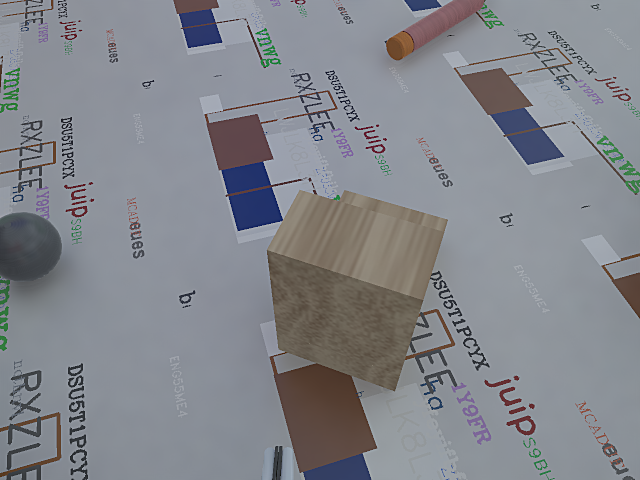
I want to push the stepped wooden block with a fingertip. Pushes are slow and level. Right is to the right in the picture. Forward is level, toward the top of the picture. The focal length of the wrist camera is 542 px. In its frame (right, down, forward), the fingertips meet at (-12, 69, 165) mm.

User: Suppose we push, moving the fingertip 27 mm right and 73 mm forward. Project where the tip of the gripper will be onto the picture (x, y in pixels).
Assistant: (358, 268)

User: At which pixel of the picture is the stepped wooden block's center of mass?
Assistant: (359, 284)

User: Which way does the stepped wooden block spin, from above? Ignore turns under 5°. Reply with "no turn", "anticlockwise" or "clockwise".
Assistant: no turn

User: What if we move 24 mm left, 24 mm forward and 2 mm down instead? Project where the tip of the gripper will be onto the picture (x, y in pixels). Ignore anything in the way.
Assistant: (209, 393)
